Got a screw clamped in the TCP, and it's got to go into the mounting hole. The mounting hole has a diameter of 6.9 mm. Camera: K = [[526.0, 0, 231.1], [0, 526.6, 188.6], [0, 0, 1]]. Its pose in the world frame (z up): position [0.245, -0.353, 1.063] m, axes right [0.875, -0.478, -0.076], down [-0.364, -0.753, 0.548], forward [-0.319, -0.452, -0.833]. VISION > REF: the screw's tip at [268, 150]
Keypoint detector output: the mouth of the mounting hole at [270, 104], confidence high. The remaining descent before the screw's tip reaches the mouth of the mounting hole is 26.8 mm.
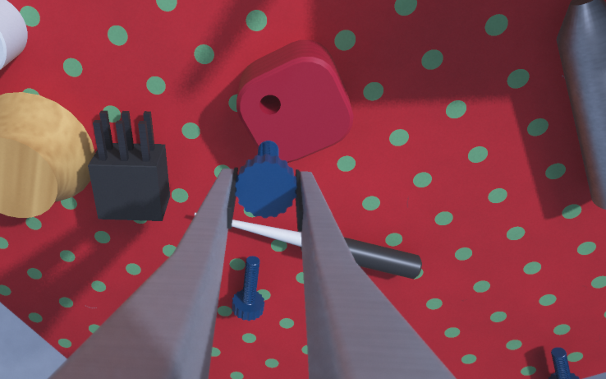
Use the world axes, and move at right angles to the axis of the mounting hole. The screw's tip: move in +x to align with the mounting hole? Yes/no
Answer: yes
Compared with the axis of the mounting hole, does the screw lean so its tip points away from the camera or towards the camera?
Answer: away
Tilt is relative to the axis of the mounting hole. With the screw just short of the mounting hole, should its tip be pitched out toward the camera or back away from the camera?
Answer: Out toward the camera
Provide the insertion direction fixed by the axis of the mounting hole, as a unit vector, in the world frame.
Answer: [0.00, 0.00, -1.00]
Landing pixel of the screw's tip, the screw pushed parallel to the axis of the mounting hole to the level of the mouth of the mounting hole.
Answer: [269, 109]
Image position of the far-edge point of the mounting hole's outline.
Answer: [269, 114]
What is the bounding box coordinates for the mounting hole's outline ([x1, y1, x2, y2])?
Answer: [259, 94, 280, 114]
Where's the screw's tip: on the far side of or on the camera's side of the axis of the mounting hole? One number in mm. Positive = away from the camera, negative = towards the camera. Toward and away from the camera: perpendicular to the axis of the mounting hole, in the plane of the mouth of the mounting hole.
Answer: 1.7
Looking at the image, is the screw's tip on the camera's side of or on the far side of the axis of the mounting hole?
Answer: far side
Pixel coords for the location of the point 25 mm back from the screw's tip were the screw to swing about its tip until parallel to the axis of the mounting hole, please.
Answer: [266, 200]
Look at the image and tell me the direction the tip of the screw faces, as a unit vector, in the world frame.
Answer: [-0.07, -0.16, -0.98]
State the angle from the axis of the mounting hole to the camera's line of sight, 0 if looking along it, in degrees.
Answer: 24°
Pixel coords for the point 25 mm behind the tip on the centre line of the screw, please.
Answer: [266, 184]
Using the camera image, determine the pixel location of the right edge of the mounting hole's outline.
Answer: [280, 105]
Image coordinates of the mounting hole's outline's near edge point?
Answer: [270, 94]
